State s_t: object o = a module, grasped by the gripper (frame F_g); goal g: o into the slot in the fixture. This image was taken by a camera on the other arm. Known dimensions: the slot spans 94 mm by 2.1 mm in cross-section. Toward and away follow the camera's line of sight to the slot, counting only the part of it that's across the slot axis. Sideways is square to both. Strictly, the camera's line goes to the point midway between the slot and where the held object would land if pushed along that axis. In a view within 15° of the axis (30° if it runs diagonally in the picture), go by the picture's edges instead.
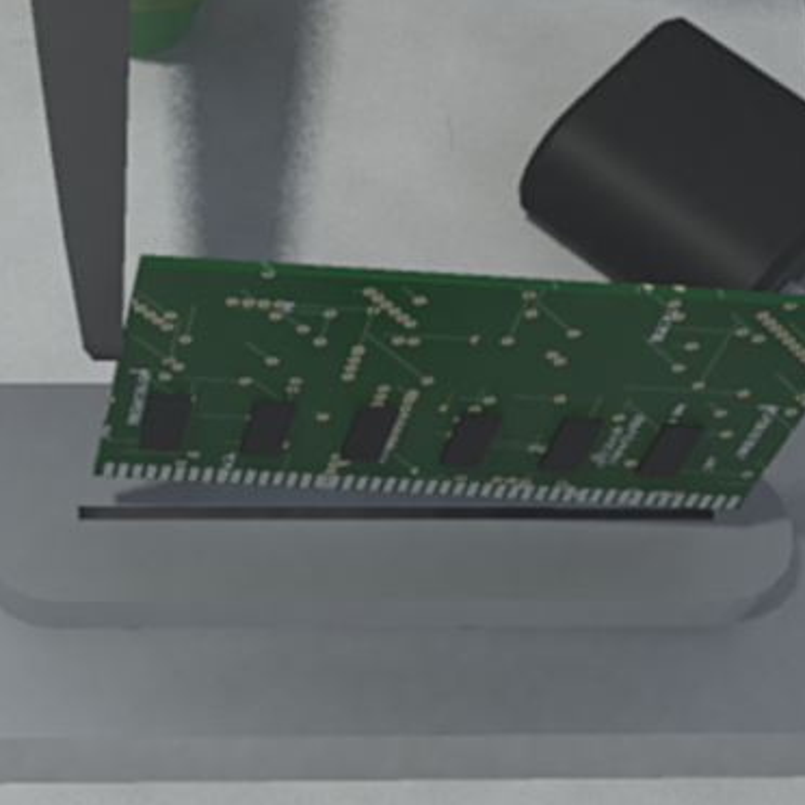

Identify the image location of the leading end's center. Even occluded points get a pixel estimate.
x=418, y=488
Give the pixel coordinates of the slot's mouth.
x=399, y=512
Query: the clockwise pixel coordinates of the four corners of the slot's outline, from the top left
x=91, y=505, x=700, y=506, x=703, y=519, x=91, y=518
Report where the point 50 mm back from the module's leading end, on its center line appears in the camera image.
x=508, y=295
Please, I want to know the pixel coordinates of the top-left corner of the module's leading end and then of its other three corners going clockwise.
x=109, y=467, x=719, y=499, x=721, y=509, x=109, y=477
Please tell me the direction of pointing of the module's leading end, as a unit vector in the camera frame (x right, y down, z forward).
[-0.11, 0.56, 0.82]
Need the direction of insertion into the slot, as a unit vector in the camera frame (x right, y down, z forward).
[-0.07, 0.56, 0.83]
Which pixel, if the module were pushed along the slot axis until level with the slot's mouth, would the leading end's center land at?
x=407, y=518
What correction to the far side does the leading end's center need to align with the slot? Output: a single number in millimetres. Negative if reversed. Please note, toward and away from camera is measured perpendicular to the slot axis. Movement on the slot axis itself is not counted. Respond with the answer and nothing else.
1
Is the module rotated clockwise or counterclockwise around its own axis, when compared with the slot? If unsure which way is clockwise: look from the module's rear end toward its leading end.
Clockwise
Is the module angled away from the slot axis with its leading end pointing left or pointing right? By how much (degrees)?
Left, 2°
